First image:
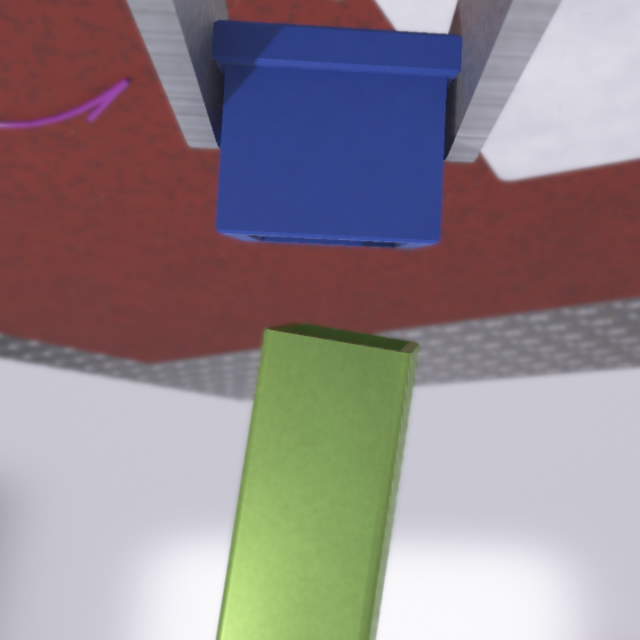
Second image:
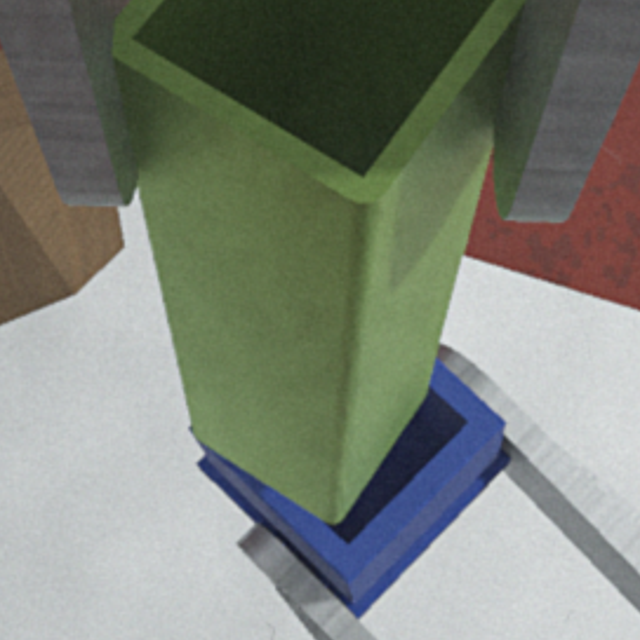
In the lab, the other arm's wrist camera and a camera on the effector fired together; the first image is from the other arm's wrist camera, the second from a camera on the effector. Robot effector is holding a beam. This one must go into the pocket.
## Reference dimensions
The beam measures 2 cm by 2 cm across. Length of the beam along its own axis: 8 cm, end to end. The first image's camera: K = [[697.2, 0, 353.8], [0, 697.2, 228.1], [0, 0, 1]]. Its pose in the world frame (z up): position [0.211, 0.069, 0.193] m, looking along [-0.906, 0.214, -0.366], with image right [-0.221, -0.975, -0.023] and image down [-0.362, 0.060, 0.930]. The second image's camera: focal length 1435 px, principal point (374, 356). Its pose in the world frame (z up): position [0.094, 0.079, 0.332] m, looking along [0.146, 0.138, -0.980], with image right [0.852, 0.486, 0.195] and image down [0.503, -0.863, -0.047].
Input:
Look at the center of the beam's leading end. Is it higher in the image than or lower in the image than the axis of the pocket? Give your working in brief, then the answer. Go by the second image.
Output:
Tip at (310, 409), pocket at (346, 424)
Gap along the axis ≈ 13.4 mm
Pushed straight in, it lands at (317, 435)
Its miss has a component of 11.4 px toward the bottom of the picture
Scale that way ≈ 7.93 px/mm
Offset = 11.4 / 7.93 = 1.4 mm
So: lower

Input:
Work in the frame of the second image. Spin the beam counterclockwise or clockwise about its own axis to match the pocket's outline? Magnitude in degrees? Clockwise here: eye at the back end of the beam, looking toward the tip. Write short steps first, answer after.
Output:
Across its tip, its midline runs from (237, 363) to (384, 456)
Matched to the pocket, that would run from (248, 351) to (373, 469)
So it's rolled about 11° counterclockwise
So: clockwise, 11 degrees

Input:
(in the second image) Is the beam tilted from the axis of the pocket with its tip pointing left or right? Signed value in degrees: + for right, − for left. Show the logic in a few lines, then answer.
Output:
Tip at (310, 409)
50 mm back along its center line: (316, 217)
If it were straight, that would be at (269, 259)
The difference has a component of 45.7 px right
At about 12.43 px/mm, that's 45.7 / 12.43 = 3.7 mm
Its back end leans asin(3.7 / 50) = 4° that way, so its tip points left
So: -4

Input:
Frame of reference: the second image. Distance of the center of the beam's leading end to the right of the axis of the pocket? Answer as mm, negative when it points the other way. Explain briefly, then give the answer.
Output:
Tip at (310, 409), pocket at (346, 424)
Gap along the axis ≈ 13.4 mm
Pushed straight in, it lands at (317, 435)
Its miss has a component of 29.1 px left
Scale that way ≈ 8.16 px/mm
Offset = 29.1 / 8.16 = 3.6 mm
So: -3.6

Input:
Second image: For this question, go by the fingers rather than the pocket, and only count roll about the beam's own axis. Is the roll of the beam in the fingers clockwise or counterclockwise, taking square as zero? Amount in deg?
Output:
clockwise, 32 degrees

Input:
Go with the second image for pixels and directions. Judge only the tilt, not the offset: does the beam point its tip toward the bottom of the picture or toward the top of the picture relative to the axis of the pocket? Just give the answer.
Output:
down

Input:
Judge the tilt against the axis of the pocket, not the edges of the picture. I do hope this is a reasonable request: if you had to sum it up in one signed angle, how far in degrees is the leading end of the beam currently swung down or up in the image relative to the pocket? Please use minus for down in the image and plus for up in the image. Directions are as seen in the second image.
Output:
-4°
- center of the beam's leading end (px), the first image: (347, 336)
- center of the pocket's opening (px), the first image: (328, 242)
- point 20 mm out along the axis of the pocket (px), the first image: (321, 383)
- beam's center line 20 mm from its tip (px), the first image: (326, 475)
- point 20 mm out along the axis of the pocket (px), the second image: (339, 382)
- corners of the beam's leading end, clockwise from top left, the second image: (286, 297), (431, 386), (335, 529), (186, 432)
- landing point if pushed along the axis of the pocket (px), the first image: (352, 243)
